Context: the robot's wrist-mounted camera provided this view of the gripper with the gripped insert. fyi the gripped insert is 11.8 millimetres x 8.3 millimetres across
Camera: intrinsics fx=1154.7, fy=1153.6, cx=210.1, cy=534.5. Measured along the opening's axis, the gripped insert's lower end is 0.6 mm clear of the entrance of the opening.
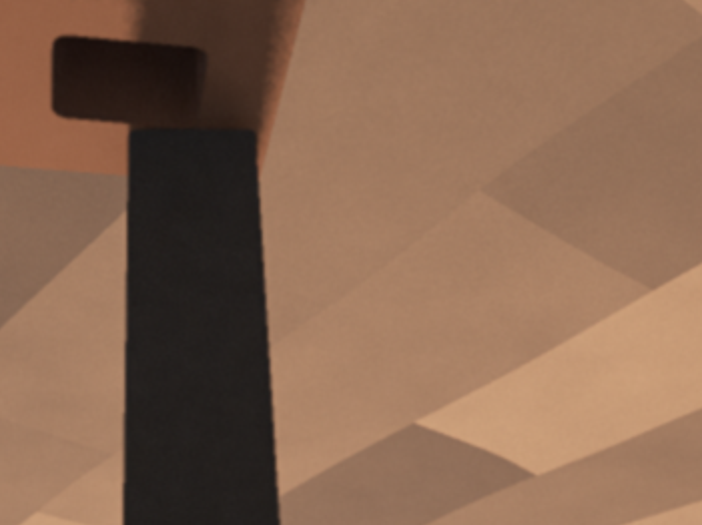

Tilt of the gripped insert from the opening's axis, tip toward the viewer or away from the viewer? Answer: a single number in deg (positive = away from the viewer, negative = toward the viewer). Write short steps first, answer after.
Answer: Tip at [191, 158]
30 mm back along its center line: [198, 419]
If it were straight, that would be at [193, 439]
The difference has a component of 18.1 px toward the viewer
At about 5.7 px/mm, that's 18.1 / 5.7 = 3.2 mm
Its back end leans asin(3.2 / 30) = 6° that way, so its tip points away from the viewer
=> 6

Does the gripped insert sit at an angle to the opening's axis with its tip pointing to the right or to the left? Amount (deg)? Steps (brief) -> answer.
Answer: Tip at [191, 158]
30 mm back along its center line: [198, 419]
If it were straight, that would be at [193, 439]
The difference has a component of 3.2 px to the right
At about 12.0 px/mm, that's 3.2 / 12.0 = 0.3 mm
Its back end leans asin(0.3 / 30) = 1° that way, so its tip points to the left
=> Left, 1°

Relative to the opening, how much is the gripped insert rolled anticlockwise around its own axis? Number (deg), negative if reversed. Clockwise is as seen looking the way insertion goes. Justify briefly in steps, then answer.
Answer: Across its tip, its midline runs from [137, 158] to [246, 158]
Matched to the opening, that would run from [137, 153] to [245, 162]
So it's rolled about 6° anticlockwise
=> 6

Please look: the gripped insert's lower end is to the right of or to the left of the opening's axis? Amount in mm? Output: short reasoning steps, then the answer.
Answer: Tip at [191, 158], opening at [127, 84]
Gap along the axis ≈ 0.6 mm
Pushed straight in, it lands at [191, 153]
Its miss has a component of 64.5 px to the right
Scale that way ≈ 10.97 px/mm
Offset = 64.5 / 10.97 = 5.9 mm
=> Right, 5.9 mm

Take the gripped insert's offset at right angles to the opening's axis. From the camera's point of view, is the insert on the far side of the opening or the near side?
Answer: The far side

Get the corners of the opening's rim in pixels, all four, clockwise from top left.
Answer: [51, 33], [210, 48], [196, 130], [50, 117]

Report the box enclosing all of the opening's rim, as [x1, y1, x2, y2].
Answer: [50, 33, 210, 130]

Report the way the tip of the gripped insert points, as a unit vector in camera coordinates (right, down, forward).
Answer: [-0.02, -0.87, 0.49]

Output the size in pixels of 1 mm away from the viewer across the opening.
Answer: 8.5
